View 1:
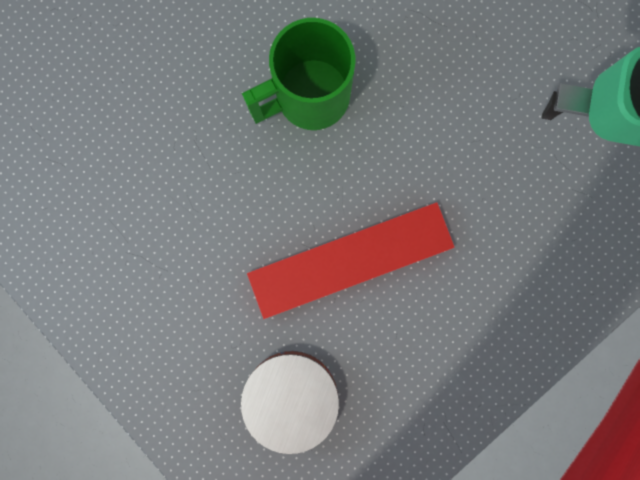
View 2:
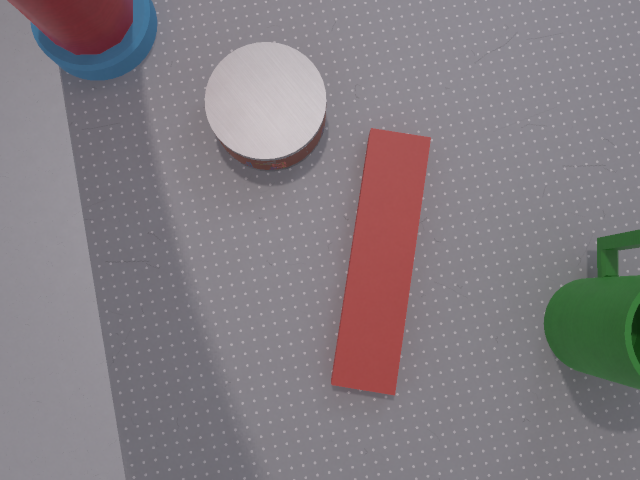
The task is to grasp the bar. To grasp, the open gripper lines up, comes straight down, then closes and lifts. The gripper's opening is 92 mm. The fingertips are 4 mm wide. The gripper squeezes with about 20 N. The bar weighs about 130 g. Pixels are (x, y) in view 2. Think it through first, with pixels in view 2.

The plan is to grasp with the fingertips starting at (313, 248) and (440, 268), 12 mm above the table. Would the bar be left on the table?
Way in: clear.
The fingers overlap it by 5 mm from their tips.
Width at the pads: 44 mm
Once gripped, the pads press on it head-on.
Weight: about 130 g
Center of mass: (381, 258), 1 mm horizontally from the middle of where it's gripped
The pads can hold that.
Answer: No
